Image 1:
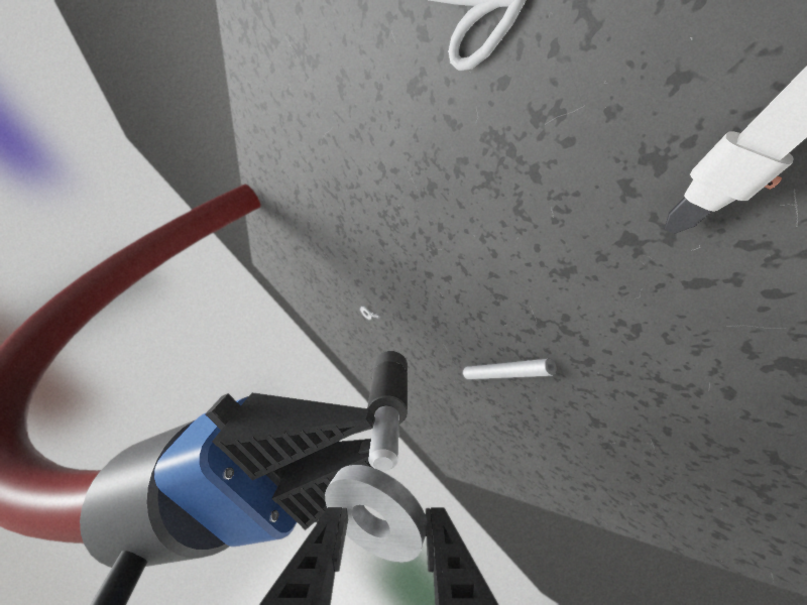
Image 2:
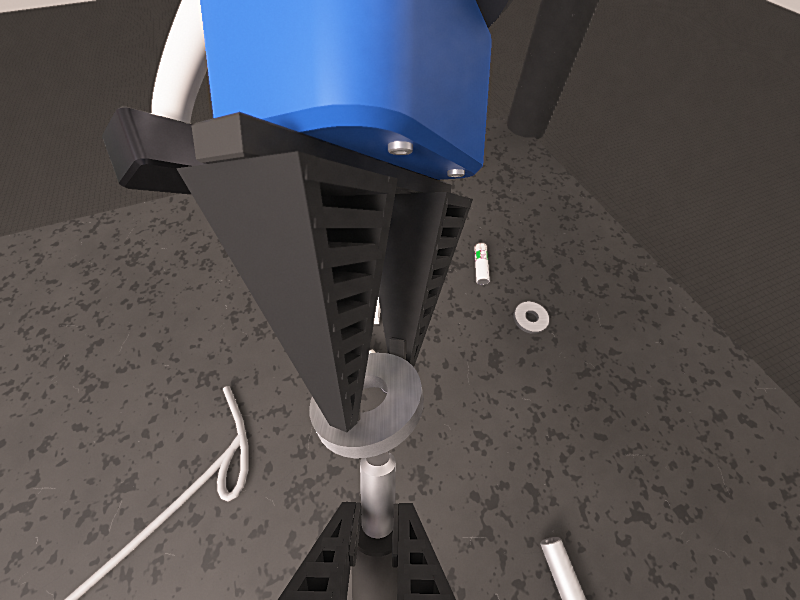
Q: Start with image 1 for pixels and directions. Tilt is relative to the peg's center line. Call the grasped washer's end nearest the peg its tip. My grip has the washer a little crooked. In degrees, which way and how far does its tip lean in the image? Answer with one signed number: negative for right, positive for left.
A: -22°
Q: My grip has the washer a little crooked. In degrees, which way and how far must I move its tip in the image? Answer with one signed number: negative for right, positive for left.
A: 22°
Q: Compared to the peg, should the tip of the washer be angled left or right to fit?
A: Left.
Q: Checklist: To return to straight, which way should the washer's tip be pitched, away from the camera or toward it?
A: The tip should be pitched 3° away from the camera.
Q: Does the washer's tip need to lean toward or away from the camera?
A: It needs to lean away from the camera.
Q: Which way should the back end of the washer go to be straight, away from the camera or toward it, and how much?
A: Toward the camera, 3 degrees.
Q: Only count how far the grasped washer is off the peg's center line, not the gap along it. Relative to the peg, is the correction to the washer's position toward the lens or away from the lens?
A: Away from the lens
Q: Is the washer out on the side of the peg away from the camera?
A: No
